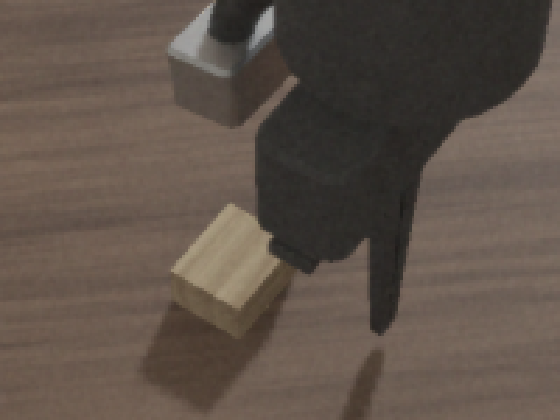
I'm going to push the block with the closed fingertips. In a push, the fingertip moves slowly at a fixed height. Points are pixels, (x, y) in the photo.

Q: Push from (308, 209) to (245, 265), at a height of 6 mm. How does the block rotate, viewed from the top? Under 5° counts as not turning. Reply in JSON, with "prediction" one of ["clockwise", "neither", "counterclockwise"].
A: {"prediction": "neither"}
